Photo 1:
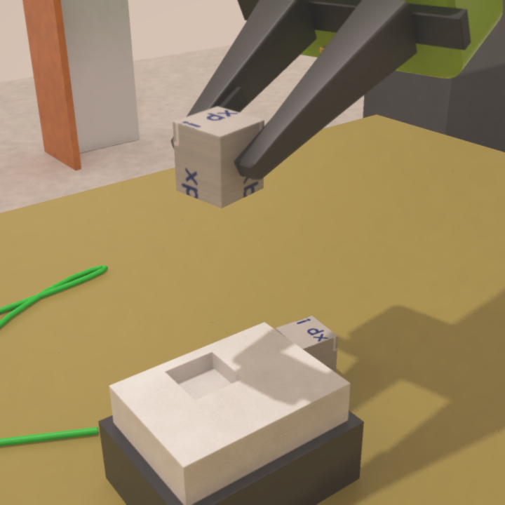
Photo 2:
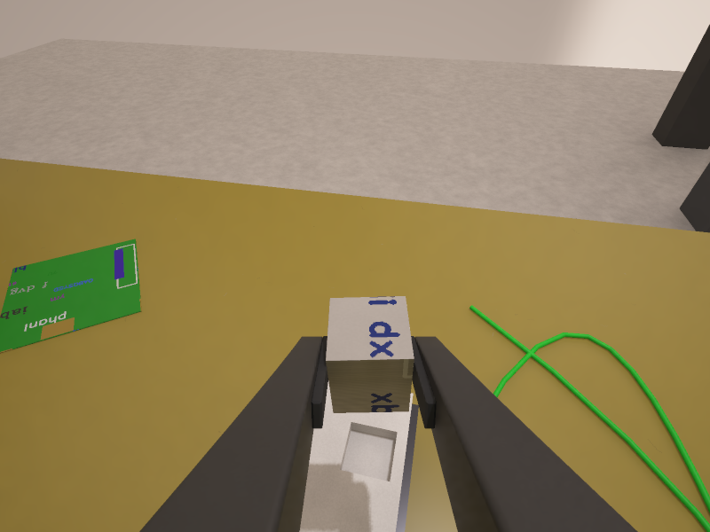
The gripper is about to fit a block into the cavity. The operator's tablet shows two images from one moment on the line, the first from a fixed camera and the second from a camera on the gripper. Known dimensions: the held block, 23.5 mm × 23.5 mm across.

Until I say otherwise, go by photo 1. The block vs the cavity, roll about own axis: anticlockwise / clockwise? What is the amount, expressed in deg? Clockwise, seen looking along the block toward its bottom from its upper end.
12.7 degrees anticlockwise
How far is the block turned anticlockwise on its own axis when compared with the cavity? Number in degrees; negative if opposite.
12.7
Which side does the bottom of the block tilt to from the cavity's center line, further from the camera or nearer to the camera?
further
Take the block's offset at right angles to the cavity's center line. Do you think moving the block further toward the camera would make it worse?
No
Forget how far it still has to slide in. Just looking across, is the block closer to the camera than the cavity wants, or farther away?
farther away
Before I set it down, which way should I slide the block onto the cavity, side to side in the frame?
Left
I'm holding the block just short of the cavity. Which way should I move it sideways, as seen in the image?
Left.
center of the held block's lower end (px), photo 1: (220, 189)
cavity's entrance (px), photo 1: (203, 375)
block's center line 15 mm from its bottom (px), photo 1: (219, 152)
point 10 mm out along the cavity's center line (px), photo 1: (202, 355)
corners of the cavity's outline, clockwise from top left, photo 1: (164, 371), (211, 351), (243, 378), (195, 400)
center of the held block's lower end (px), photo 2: (369, 379)
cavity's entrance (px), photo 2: (369, 450)
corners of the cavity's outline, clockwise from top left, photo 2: (351, 421), (397, 431), (389, 481), (339, 469)
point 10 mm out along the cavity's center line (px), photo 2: (370, 441)
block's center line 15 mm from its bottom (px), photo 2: (369, 352)
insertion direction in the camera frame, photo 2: [0.00, 0.74, 0.67]
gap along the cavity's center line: 81 mm
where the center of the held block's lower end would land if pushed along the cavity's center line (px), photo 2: (365, 474)
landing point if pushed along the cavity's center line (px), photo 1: (225, 365)
